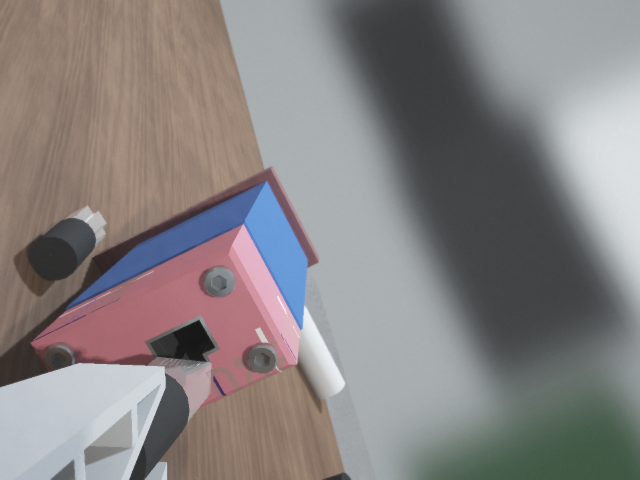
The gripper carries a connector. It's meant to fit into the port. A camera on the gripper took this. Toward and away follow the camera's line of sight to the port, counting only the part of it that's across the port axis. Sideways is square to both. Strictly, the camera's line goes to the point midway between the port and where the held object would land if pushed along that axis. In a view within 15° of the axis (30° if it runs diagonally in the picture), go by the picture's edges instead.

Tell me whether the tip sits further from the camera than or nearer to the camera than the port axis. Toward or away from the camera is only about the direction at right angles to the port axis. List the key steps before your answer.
Tip at (184, 374), port at (182, 345)
Gap along the axis ≈ 7.4 mm
Pushed straight in, it lands at (191, 358)
Its miss has a component of 8.6 px further from the camera
Scale that way ≈ 4.23 px/mm
Offset = 8.6 / 4.23 = 2.0 mm
Answer: further

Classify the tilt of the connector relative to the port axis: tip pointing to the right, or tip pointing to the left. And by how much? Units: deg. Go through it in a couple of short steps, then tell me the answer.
Tip at (184, 374)
10 mm back along its center line: (165, 393)
If it were straight, that would be at (173, 398)
The difference has a component of 8.8 px to the left
At about 5.28 px/mm, that's 8.8 / 5.28 = 1.7 mm
Its back end leans asin(1.7 / 10) = 10° that way, so its tip points to the right
Answer: right, 10 deg

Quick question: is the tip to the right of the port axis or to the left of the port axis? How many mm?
right, 3.0 mm

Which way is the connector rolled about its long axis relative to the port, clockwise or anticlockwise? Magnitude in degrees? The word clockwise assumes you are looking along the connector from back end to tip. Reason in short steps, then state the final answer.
Across its tip, its midline runs from (157, 371) to (211, 377)
Matched to the port, that would run from (160, 384) to (208, 364)
So it's rolled about 29° clockwise
Answer: clockwise, 29 deg
